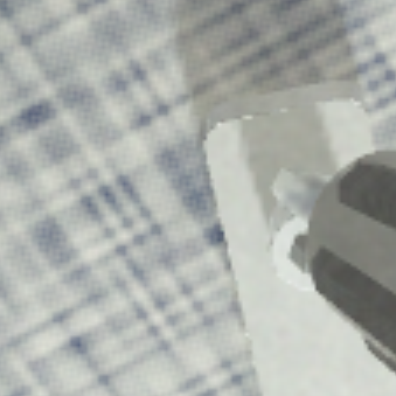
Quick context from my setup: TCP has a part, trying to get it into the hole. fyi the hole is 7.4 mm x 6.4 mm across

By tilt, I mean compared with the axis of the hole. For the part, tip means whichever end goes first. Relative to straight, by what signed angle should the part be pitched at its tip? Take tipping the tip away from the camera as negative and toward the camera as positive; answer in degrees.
+15°
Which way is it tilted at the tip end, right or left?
left
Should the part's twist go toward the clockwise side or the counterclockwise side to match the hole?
counterclockwise
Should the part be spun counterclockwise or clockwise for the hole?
Counterclockwise
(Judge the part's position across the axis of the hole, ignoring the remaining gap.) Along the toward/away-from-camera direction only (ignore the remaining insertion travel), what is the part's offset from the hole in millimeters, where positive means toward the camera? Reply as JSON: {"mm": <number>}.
{"mm": 11.5}
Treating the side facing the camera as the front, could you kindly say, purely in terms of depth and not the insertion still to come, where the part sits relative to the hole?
In front of it
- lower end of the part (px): (293, 187)
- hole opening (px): (312, 251)
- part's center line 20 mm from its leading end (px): (326, 204)
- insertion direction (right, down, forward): [-0.12, -0.30, 0.95]
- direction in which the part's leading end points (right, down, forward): [-0.31, -0.02, 0.95]
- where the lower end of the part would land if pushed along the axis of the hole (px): (293, 179)
